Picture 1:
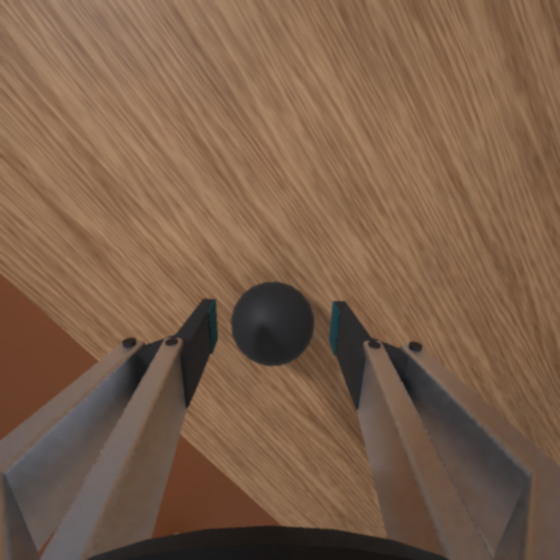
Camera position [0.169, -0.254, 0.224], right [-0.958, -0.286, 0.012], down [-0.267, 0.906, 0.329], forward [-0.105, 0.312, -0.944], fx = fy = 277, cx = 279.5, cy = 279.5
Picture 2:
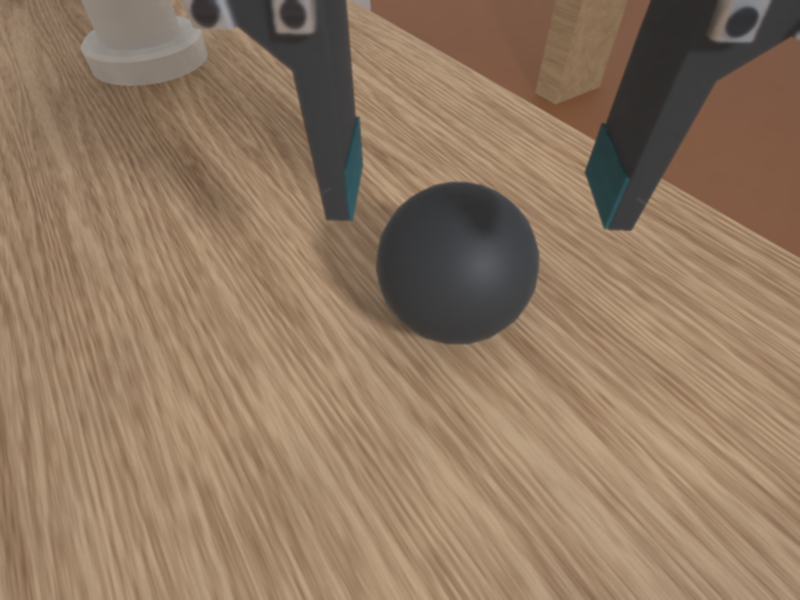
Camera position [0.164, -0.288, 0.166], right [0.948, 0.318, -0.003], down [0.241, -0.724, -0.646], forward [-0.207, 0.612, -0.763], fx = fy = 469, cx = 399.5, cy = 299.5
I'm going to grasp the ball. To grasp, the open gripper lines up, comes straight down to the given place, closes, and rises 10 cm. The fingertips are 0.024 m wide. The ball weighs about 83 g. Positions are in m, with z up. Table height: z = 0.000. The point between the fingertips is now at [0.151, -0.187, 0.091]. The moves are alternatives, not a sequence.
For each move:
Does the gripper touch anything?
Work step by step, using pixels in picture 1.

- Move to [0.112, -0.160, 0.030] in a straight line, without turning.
Path of the gripper's tip: [274, 320] to [312, 326]
Height above the table: 0.091 m to 0.030 m
After 0.038 m, a finger hits the ball at [250, 338].
Answer: Yes

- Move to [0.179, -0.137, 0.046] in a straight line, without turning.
Path of the gripper's tip: [274, 320] to [218, 341]
Height above the table: 0.091 m to 0.046 m
After 0.045 m, a finger hits the ball at [282, 346].
Answer: Yes

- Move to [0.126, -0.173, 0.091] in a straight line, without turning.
Path of the gripper's tip: [274, 320] to [309, 353]
Height above the table: 0.091 m to 0.091 m
Nothing is in the way.
Answer: No
